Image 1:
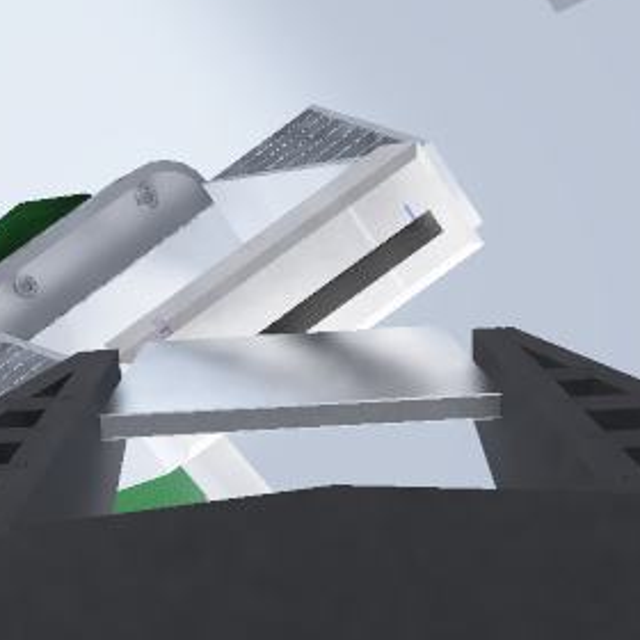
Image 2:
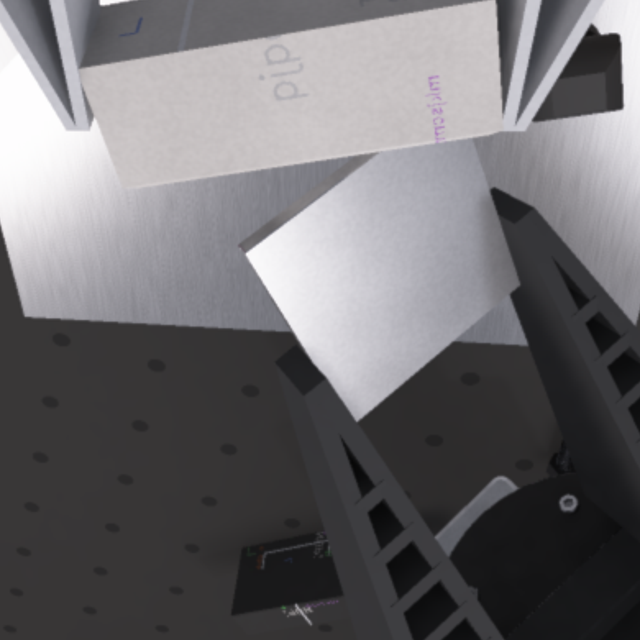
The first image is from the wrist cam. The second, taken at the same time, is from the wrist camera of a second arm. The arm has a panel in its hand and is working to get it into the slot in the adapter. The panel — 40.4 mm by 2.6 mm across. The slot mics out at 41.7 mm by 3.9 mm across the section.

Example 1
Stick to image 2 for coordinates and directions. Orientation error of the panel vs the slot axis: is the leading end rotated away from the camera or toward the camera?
Toward

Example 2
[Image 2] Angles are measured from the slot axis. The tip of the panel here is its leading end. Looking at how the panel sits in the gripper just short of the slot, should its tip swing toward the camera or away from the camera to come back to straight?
Its tip should swing 3° away from the camera.
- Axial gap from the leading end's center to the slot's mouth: 0.0054 m
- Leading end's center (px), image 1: (293, 342)

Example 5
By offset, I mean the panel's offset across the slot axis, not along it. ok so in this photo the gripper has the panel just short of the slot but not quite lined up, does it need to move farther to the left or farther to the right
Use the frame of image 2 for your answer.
farther to the left
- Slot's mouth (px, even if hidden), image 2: (298, 140)
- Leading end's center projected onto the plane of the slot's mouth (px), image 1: (285, 338)
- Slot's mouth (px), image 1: (319, 305)
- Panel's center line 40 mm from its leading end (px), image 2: (422, 323)
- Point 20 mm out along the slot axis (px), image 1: (355, 318)
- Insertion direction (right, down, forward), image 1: [-0.17, -0.12, 0.98]
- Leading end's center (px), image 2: (350, 166)

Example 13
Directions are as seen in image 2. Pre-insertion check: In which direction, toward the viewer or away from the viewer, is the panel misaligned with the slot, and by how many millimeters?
Toward the viewer, 1.6 mm

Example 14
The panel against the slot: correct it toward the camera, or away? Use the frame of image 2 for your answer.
away
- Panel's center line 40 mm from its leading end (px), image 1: (298, 400)

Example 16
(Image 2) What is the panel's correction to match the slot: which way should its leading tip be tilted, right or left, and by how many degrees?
Right, 11 degrees

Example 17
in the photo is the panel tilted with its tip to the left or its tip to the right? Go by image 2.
left
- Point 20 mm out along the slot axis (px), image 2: (321, 240)
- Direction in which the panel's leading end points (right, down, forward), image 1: [0.02, -0.16, 0.99]
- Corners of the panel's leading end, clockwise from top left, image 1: (146, 341), (440, 324), (440, 343), (148, 360)
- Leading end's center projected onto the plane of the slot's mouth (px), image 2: (344, 137)

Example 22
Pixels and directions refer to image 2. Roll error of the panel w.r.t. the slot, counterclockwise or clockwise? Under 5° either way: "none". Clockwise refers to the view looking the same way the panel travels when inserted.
Clockwise
